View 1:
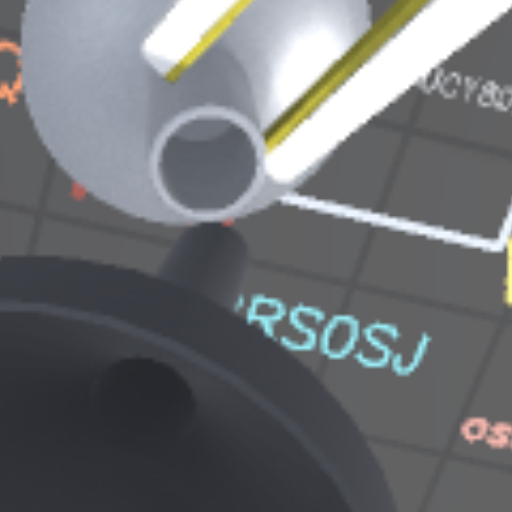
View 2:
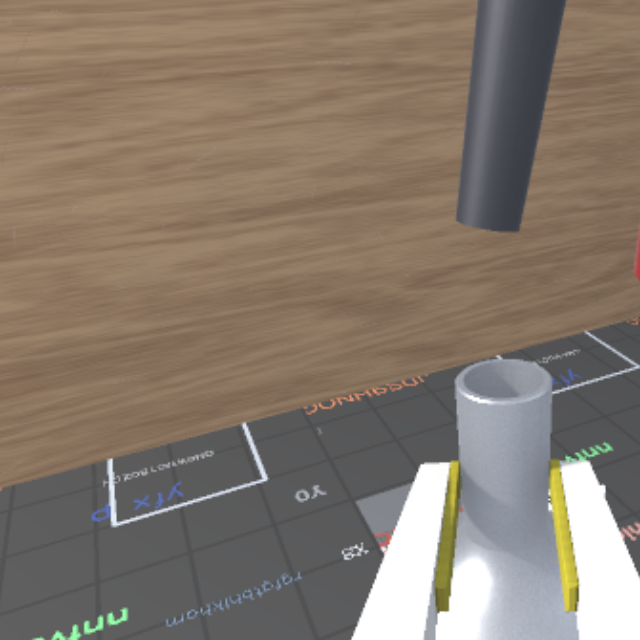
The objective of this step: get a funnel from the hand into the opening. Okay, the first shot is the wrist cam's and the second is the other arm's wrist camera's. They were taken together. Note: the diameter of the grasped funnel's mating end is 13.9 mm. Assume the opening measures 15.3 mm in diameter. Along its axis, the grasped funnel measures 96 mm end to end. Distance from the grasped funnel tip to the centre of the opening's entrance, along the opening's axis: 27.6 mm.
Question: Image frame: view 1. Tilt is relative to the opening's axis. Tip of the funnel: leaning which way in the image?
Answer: Right

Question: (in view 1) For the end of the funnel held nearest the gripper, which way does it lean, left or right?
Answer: left

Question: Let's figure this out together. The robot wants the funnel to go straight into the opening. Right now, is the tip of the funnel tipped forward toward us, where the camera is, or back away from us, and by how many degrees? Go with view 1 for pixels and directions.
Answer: Back away from us, 5 degrees.

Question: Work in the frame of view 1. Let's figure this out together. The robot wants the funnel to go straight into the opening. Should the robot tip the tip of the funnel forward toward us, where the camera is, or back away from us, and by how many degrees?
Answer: Forward toward us, 5 degrees.

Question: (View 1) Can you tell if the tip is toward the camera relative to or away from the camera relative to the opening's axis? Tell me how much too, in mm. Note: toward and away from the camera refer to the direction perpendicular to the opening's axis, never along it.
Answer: away, 4.0 mm

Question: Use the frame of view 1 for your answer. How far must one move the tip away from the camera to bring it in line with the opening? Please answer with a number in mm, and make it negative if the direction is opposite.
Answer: -4.0

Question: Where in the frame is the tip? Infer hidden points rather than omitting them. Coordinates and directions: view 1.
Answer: (210, 259)

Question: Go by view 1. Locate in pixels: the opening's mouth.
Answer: (207, 165)

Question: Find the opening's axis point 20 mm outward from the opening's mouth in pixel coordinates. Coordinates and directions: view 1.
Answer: (213, 211)

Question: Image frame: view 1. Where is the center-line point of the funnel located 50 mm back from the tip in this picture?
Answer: (141, 409)

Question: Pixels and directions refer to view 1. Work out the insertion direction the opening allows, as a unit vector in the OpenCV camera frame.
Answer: [0.05, -0.54, 0.84]

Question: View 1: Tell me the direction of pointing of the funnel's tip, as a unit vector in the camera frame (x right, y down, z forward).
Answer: [0.25, -0.48, 0.84]

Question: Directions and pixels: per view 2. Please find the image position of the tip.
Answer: (487, 224)

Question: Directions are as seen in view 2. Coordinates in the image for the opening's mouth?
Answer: (503, 378)

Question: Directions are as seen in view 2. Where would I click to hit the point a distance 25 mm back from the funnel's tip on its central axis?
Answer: (513, 54)

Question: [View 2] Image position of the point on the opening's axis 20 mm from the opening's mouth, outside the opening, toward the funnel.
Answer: (502, 275)

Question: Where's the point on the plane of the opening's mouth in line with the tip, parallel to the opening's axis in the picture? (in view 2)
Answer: (491, 370)

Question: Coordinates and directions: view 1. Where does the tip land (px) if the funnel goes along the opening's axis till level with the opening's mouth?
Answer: (202, 190)
